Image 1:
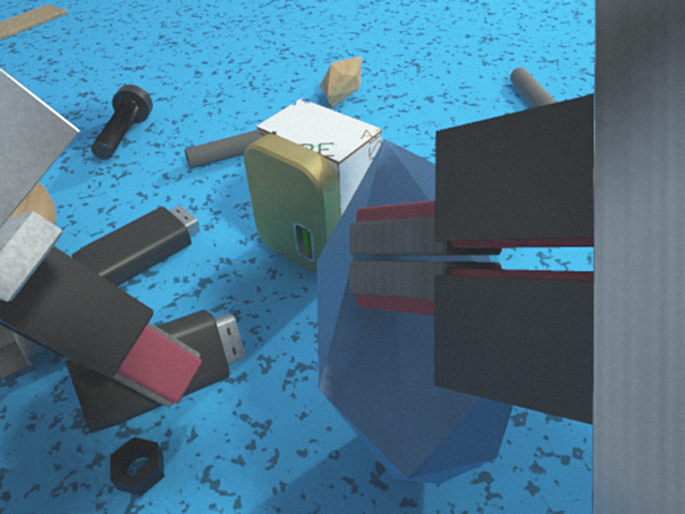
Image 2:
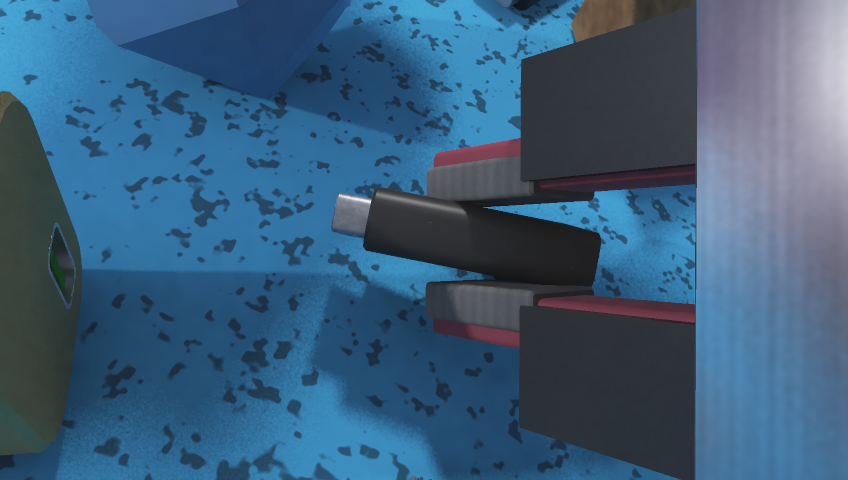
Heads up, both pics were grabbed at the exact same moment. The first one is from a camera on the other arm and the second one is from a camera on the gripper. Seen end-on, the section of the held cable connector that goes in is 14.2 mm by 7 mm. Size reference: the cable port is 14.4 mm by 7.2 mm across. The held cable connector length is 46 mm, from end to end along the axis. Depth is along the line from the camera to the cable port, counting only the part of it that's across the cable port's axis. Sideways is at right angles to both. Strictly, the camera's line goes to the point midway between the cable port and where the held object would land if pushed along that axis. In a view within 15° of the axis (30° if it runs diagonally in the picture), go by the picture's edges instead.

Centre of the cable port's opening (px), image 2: (62, 267)
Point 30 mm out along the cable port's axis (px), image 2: (263, 266)

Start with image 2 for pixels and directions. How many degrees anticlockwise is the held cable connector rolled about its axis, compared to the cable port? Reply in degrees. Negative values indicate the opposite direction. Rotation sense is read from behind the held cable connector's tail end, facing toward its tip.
31

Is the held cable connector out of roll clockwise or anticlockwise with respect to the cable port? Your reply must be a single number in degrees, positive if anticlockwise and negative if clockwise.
31

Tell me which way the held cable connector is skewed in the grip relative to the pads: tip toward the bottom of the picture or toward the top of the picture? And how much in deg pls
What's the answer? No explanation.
11° up

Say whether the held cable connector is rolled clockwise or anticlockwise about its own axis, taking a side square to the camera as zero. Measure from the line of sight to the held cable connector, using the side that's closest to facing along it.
Clockwise
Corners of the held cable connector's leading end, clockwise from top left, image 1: (226, 311), (234, 315), (246, 359), (238, 354)
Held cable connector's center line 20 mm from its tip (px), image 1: (172, 360)

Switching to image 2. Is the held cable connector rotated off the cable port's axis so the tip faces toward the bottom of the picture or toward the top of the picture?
Up

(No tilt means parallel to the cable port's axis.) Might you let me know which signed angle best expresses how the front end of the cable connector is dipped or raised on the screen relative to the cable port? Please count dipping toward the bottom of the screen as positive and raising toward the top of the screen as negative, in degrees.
-11°
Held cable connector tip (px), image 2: (339, 214)

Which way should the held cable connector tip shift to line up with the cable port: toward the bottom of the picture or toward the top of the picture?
Down

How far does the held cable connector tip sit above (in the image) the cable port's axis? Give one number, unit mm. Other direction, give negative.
9.3

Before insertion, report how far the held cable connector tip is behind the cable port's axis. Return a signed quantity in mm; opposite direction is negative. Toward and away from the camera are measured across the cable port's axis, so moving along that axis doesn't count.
5.4

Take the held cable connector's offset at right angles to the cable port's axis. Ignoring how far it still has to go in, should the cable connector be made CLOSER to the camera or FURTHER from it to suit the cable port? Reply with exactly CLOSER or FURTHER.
CLOSER
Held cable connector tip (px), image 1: (236, 335)
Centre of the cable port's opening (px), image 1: (304, 242)

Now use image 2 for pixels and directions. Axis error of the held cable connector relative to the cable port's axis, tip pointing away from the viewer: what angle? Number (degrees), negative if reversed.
17
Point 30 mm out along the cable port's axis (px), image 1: (244, 292)
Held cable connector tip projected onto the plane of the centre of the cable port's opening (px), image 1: (327, 254)
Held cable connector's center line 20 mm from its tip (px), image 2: (445, 235)
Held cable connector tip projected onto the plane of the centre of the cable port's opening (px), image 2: (71, 208)
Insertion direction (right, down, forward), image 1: [0.62, -0.56, 0.55]

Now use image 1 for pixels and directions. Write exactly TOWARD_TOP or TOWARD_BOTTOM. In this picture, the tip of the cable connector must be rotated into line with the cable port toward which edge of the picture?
TOWARD_TOP

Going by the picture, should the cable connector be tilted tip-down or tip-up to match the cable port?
tip-up
